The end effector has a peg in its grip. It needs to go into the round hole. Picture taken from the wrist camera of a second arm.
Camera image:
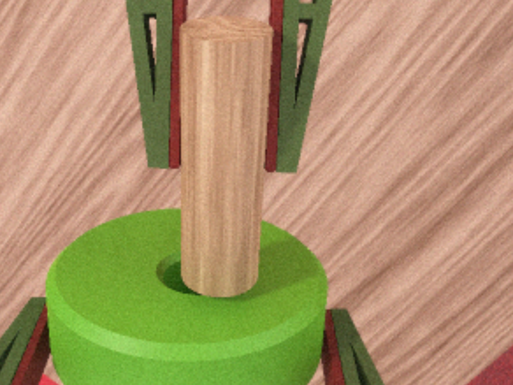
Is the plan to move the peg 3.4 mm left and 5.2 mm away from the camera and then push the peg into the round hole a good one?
No. Swing the peg's rear end 5° away from the camera, pivoting on its tip. Then make that move, and slide it straight in.
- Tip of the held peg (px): (219, 273)
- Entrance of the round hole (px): (200, 270)
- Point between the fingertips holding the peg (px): (222, 167)
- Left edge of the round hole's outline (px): (163, 269)
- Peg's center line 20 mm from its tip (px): (222, 174)
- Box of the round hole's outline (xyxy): [163, 252, 238, 291]
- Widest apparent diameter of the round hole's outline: 75 px
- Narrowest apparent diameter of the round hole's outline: 39 px
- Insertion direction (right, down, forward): [-0.03, 0.91, 0.40]
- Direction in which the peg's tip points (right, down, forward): [-0.03, 0.87, 0.49]
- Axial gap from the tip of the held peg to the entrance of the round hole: 2.6 mm
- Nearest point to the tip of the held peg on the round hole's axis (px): (201, 258)
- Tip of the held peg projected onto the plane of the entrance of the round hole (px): (219, 285)
